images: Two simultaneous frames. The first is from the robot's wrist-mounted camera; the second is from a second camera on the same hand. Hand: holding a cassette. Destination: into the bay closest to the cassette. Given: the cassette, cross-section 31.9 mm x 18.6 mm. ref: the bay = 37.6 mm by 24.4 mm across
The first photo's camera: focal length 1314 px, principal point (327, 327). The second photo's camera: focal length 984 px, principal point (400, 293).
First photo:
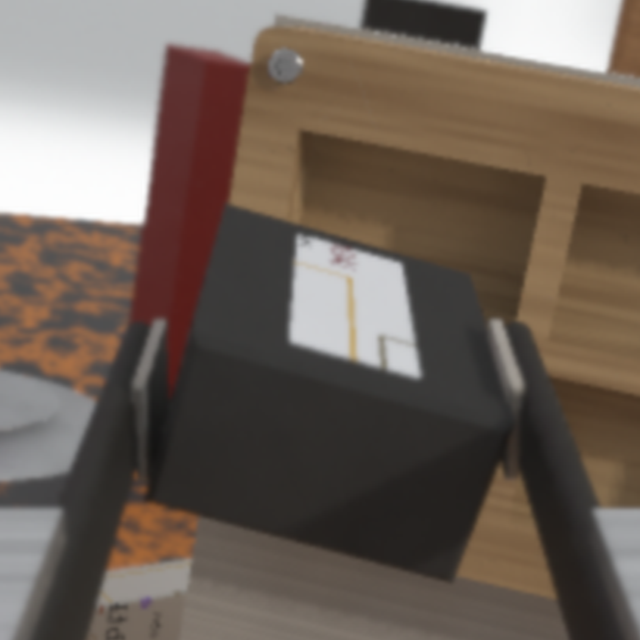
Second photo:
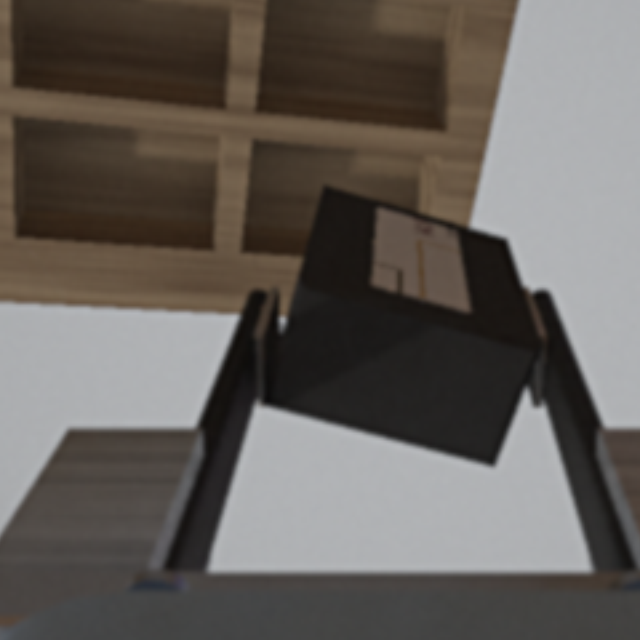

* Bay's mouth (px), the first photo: (406, 232)
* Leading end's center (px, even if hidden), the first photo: (327, 303)
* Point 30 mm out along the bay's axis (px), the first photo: (377, 267)
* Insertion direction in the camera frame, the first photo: [0.18, -0.22, 0.96]
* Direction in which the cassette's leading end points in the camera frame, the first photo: [0.00, -0.36, 0.93]
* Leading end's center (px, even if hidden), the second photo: (400, 260)
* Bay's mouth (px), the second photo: (340, 205)
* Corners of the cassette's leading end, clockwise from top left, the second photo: (328, 189), (500, 240), (468, 328), (302, 281)
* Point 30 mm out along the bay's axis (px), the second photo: (363, 275)
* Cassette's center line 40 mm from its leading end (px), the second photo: (400, 361)
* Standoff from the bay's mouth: 33.7 mm
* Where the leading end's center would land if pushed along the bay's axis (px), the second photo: (369, 183)
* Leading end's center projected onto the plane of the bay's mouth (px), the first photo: (367, 258)
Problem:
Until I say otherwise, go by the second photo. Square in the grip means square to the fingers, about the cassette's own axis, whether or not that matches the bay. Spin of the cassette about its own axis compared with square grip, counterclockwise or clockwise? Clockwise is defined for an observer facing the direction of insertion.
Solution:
Clockwise
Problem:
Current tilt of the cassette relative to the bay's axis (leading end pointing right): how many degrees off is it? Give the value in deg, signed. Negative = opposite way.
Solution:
+8
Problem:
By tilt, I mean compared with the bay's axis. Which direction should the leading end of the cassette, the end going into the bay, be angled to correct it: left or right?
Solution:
left
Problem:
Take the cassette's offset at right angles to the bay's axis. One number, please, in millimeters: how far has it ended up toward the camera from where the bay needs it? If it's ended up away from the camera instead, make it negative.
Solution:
+2.3 mm
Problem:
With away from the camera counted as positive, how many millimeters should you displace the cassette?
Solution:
2.3 mm
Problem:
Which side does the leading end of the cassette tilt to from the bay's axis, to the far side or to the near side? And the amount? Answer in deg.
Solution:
Far side, 11°
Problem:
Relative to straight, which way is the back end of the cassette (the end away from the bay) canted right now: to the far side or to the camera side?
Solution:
Camera side
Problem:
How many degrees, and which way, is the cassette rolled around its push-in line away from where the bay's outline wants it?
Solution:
8° clockwise.
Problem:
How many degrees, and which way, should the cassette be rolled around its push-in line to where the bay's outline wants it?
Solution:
8° counterclockwise.
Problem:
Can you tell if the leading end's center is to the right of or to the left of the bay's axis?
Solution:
Right
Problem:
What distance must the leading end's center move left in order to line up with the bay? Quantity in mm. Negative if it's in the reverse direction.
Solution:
+6.8
